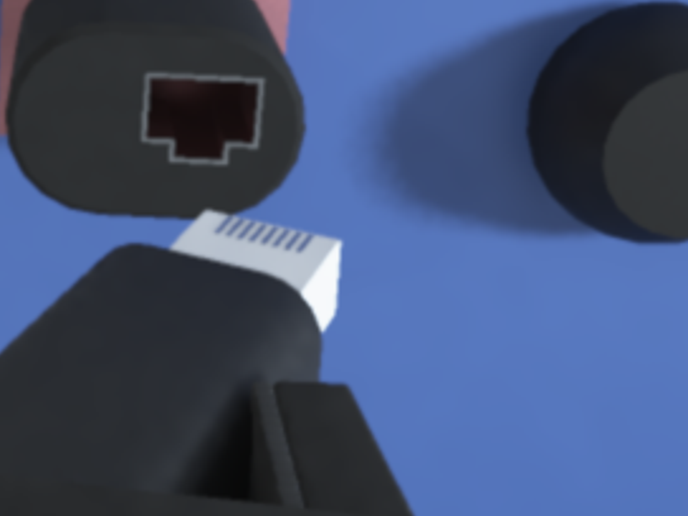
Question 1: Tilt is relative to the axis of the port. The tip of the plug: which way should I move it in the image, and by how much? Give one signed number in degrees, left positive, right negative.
26°
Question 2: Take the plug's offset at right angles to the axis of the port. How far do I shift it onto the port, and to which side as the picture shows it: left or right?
2.3 mm to the left
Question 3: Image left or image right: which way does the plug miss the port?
Image right
